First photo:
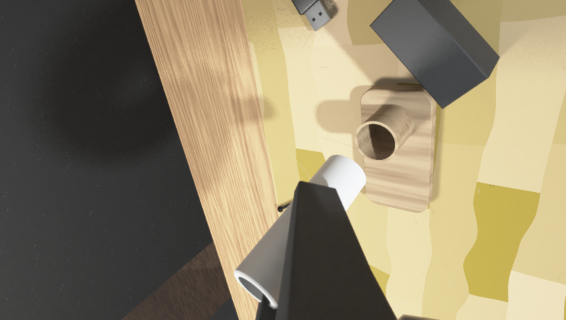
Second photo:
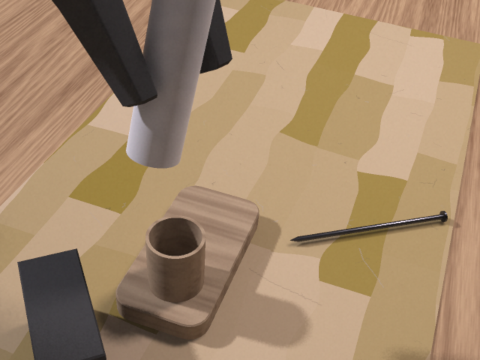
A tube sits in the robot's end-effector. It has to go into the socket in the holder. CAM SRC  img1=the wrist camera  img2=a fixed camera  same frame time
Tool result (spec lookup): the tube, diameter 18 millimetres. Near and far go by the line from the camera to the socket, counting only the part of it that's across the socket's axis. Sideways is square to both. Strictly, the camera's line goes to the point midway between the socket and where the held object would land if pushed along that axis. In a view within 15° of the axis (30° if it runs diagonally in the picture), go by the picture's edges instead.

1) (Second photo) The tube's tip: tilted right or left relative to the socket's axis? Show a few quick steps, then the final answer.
Tip at (153, 154)
50 mm back along its center line: (182, 5)
If it were straight, that would be at (148, 13)
The difference has a component of 35.0 px right
At about 3.54 px/mm, that's 35.0 / 3.54 = 9.9 mm
Its rear end leans asin(9.9 / 50) = 11° that way, so its tip points left
So: left
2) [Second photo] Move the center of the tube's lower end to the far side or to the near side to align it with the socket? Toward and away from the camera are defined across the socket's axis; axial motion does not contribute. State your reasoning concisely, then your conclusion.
The second photo: tip at (153, 154), socket at (175, 236)
The first photo: tip at (345, 172), socket at (375, 142)
Let g be the gap along the axis, d the offset away from the second photo's camera, and s the offset to the right in the second photo
s ≈ -7.1 mm
In the second photo it looks 26.9 mm out along the axis: 0.69 g + 0.72 d + 0.02 s = 26.9
In the first photo it looks -0.6 mm across the axis (right is positive): 0.91 d - 0.42 s = -0.6
Solving: g = 43.3 mm, d = -3.9 mm
So: far side
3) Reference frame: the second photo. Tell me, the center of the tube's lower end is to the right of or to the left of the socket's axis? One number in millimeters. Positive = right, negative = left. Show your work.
Tip at (153, 154), socket at (175, 236)
Gap along the axis ≈ 43.1 mm
Pushed straight in, it lands at (156, 244)
Its miss has a component of 19.0 px left
Scale that way ≈ 2.68 px/mm
Offset = 19.0 / 2.68 = 7.1 mm
So: -7.1
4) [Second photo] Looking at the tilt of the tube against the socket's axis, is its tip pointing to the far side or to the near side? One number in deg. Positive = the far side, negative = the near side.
-11
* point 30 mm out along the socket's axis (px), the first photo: (349, 169)
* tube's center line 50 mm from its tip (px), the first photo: (270, 270)
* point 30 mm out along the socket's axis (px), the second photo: (175, 176)
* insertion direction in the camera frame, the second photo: [-0.06, 0.75, 0.66]
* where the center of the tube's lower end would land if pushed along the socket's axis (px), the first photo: (384, 131)
